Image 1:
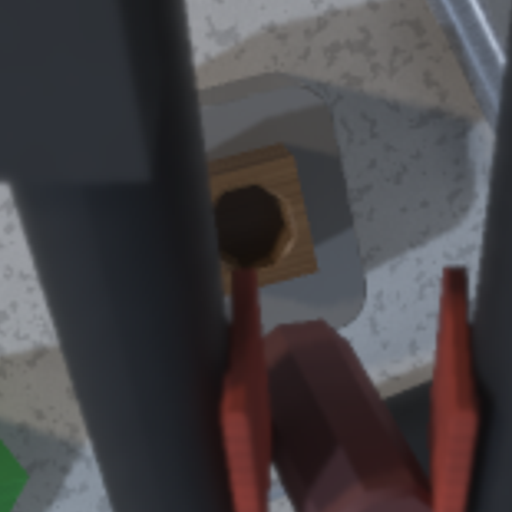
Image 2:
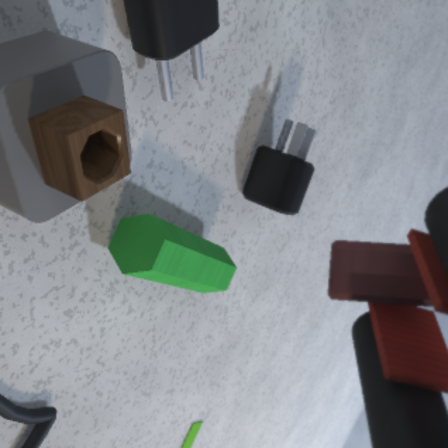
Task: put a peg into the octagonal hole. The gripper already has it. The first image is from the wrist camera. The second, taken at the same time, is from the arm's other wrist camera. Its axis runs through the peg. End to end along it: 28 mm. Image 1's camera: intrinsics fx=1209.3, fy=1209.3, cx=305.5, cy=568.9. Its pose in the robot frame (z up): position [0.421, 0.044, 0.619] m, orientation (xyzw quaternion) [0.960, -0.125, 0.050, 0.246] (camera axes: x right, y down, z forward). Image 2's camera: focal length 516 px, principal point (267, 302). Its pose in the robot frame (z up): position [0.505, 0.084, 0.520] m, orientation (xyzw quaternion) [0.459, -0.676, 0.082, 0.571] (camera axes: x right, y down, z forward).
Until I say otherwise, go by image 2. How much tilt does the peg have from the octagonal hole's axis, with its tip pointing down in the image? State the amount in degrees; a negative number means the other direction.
+20

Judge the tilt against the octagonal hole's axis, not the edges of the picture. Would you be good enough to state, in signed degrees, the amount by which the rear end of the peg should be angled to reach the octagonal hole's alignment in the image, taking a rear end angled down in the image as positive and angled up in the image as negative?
+20°

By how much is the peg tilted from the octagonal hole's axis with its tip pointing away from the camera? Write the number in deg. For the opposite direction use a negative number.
-14

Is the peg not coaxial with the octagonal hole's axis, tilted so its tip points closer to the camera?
yes

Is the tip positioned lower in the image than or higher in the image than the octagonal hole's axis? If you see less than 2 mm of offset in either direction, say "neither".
lower

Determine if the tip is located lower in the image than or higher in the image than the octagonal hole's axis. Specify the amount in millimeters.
3.3 mm lower

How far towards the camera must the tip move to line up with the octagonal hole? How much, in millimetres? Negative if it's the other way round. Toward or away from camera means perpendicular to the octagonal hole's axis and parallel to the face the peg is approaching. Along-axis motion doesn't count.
+1.4

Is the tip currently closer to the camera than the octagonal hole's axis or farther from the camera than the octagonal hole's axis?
farther
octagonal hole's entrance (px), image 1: (250, 230)
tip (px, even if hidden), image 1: (291, 362)
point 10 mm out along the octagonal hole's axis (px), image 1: (257, 244)
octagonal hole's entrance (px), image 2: (102, 156)
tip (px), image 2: (329, 269)
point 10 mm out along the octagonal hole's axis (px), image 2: (130, 168)
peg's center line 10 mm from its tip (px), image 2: (374, 272)
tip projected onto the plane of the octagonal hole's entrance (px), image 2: (101, 169)
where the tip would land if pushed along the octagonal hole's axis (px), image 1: (228, 229)
